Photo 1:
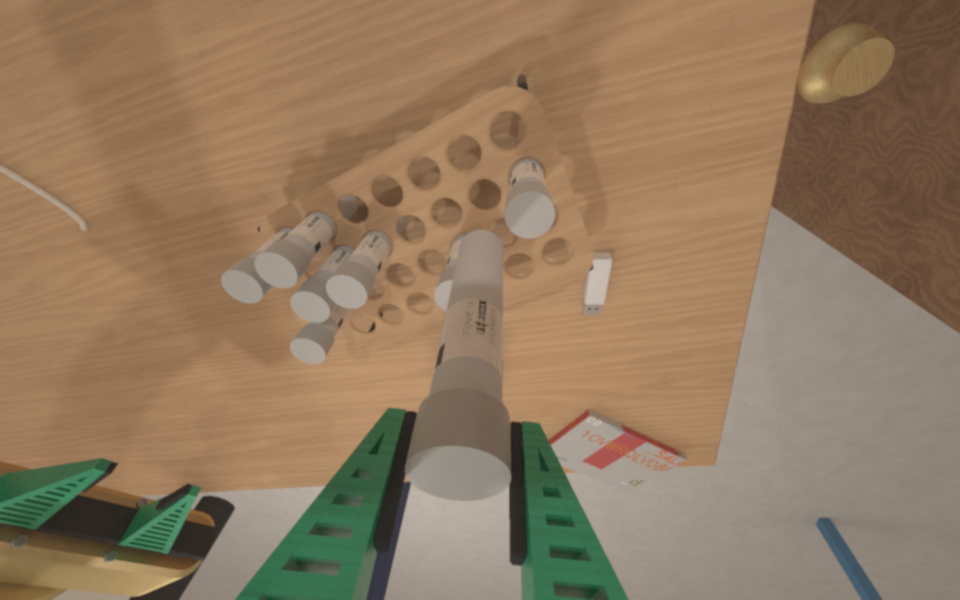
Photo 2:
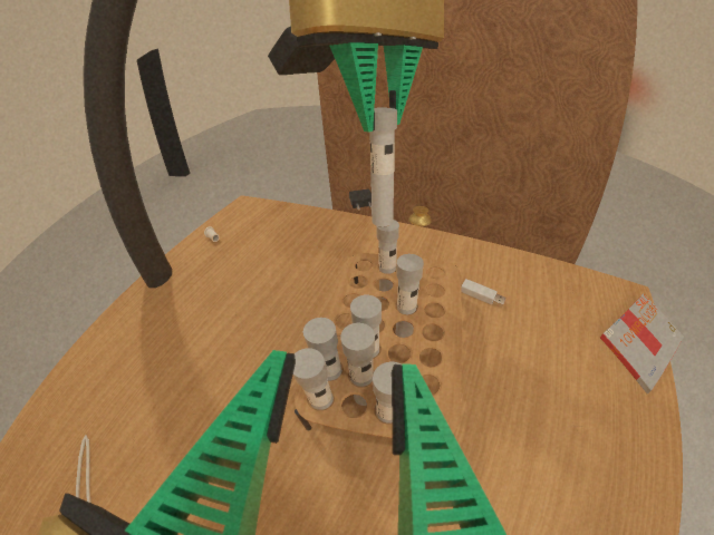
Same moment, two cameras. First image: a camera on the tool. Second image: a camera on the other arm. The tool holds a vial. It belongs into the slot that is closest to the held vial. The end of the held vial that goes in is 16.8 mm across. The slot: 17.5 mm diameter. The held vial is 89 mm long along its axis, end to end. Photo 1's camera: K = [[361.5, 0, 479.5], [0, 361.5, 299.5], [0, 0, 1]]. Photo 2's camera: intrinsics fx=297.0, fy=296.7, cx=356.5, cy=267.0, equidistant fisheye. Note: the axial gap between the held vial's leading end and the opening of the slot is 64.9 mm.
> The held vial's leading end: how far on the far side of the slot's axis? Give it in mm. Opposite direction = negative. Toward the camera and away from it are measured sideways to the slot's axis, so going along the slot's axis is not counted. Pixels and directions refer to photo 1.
-3.6

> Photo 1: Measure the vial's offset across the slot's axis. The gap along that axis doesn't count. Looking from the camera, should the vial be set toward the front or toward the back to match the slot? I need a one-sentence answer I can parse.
It should be set toward the back.

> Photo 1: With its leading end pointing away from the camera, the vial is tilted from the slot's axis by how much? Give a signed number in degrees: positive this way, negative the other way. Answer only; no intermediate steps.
0

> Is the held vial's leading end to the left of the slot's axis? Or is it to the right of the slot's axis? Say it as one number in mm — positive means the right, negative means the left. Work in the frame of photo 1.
+2.5

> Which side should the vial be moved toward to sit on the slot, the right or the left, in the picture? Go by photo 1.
left

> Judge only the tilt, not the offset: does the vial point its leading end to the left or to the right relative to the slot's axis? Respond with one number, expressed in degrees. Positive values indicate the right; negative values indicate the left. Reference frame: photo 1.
-1
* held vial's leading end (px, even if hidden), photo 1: [481, 248]
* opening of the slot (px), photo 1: [484, 195]
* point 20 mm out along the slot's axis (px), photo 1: [482, 210]
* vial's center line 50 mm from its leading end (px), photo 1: [472, 335]
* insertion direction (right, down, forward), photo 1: [0.08, -0.59, 0.80]
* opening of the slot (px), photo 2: [383, 283]
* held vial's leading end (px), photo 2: [382, 222]
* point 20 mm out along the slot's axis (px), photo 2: [383, 267]
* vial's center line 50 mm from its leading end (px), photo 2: [382, 163]
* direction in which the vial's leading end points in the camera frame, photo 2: [0.04, 0.76, 0.64]
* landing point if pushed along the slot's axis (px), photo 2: [382, 280]
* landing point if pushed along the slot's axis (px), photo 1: [490, 190]
